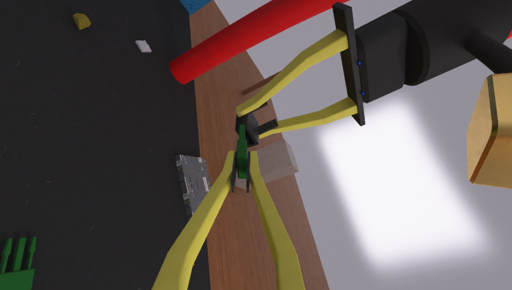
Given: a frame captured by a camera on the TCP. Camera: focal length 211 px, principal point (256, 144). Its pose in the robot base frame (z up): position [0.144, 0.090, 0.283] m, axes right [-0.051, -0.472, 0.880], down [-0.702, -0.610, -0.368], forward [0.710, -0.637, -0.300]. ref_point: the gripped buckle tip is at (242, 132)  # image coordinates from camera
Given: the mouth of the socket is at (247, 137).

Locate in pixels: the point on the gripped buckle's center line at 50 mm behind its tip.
(242, 167)

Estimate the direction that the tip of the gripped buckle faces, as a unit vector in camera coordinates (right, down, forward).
[-0.05, -0.59, 0.81]

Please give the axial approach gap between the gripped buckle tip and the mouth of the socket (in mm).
5.0 mm

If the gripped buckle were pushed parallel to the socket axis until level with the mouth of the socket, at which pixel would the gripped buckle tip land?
(242, 129)

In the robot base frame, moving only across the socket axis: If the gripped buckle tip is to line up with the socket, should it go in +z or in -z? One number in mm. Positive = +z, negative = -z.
-1.4

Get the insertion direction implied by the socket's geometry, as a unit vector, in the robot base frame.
[1.00, 0.00, 0.05]

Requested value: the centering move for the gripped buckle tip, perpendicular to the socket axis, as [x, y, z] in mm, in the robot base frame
[0.1, -12.0, -1.4]

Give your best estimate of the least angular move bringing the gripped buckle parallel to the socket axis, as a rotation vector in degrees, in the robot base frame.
[0, -7, 8]

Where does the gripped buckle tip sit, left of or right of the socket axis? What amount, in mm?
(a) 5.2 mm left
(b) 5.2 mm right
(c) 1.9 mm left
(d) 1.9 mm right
a

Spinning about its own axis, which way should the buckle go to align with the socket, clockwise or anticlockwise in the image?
It should go anticlockwise.

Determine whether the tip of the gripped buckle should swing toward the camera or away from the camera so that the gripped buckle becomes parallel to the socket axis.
toward

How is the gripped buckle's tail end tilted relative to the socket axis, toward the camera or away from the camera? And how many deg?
toward, 10°

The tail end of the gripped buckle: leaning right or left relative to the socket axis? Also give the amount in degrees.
right, 2°

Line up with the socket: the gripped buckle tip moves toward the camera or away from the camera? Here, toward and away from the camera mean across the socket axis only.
away

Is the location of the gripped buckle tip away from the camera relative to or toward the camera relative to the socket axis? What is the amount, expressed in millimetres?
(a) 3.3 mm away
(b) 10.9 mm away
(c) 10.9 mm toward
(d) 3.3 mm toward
c
